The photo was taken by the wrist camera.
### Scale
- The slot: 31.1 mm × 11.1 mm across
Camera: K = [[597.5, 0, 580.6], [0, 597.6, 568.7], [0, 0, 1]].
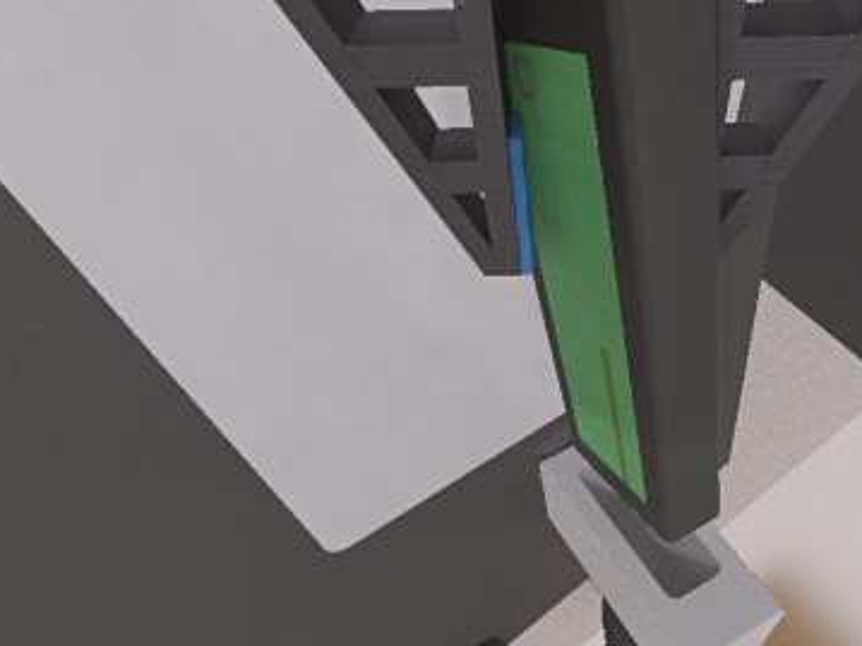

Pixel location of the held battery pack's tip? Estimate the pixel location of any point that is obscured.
(641, 477)
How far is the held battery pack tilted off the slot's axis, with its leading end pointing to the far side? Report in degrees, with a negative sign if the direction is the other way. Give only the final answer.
-12
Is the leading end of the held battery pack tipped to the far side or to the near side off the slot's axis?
near side
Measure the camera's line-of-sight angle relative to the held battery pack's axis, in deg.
48°
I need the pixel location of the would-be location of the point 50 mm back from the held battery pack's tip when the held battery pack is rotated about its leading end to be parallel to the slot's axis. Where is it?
(671, 161)
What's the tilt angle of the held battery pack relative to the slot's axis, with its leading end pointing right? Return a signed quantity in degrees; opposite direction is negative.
10
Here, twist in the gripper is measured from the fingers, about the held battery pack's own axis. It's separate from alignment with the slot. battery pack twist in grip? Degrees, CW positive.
-30°
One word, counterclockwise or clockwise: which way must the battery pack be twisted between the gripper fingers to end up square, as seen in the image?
clockwise
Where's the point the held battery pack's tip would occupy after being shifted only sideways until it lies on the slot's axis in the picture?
(650, 489)
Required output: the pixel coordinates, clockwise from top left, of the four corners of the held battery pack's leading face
(571, 446), (618, 421), (723, 514), (668, 546)
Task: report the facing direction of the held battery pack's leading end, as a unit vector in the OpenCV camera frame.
[0.18, 0.62, 0.76]
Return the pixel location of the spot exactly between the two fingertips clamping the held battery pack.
(597, 259)
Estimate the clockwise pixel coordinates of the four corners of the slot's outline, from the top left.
(574, 472), (624, 446), (725, 570), (672, 603)
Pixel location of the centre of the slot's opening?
(646, 519)
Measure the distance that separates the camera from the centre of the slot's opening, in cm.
10.8 cm
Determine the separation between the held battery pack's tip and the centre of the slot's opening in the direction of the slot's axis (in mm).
10 mm
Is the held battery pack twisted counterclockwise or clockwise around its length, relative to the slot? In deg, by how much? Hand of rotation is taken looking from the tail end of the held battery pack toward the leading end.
clockwise, 1°
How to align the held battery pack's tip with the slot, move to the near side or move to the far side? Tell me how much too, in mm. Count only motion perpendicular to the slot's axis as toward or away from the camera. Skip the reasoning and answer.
near side, 2 mm
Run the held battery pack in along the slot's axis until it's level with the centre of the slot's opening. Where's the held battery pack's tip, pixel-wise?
(638, 508)
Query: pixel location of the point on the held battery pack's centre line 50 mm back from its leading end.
(590, 113)
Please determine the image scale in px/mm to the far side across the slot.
4.9
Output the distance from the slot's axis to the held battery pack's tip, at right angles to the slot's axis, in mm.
3 mm
